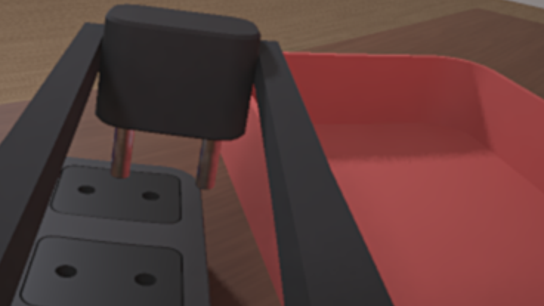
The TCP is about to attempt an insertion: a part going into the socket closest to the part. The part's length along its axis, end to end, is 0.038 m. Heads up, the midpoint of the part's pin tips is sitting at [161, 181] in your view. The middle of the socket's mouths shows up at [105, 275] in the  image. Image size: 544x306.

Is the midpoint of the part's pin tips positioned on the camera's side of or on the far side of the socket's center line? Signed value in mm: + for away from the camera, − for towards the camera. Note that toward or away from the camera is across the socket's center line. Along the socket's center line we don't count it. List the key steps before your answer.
Tip at [161, 181], socket at [105, 275]
Gap along the axis ≈ 27.6 mm
Pushed straight in, it lands at [151, 278]
Its miss has a component of 1.8 px away from the camera
Scale that way ≈ 2.45 px/mm
Offset = 1.8 / 2.45 = 0.7 mm
Answer: 0.7
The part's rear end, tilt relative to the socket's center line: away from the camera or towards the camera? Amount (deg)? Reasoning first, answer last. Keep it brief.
Tip at [161, 181]
30 mm back along its center line: [179, 53]
If it were straight, that would be at [174, 54]
The difference has a component of 2.1 px away from the camera
At about 1.45 px/mm, that's 2.1 / 1.45 = 1.4 mm
Its rear end leans asin(1.4 / 30) = 3° that way, so its tip points towards the camera
Answer: away, 3 deg
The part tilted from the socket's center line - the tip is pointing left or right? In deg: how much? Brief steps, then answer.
Tip at [161, 181]
30 mm back along its center line: [179, 53]
If it were straight, that would be at [174, 54]
The difference has a component of 5.0 px right
At about 4.81 px/mm, that's 5.0 / 4.81 = 1.0 mm
Its rear end leans asin(1.0 / 30) = 2° that way, so its tip points left
Answer: left, 2 deg
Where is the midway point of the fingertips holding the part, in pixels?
[180, 44]
